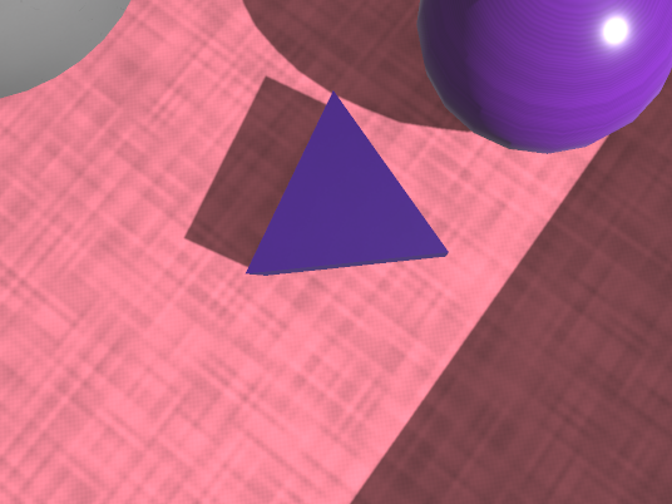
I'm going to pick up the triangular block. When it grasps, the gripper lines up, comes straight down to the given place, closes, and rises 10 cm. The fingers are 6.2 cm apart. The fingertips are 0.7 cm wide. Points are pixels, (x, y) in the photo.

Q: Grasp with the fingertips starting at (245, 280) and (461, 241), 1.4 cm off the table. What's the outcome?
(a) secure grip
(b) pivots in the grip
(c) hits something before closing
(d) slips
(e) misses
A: a
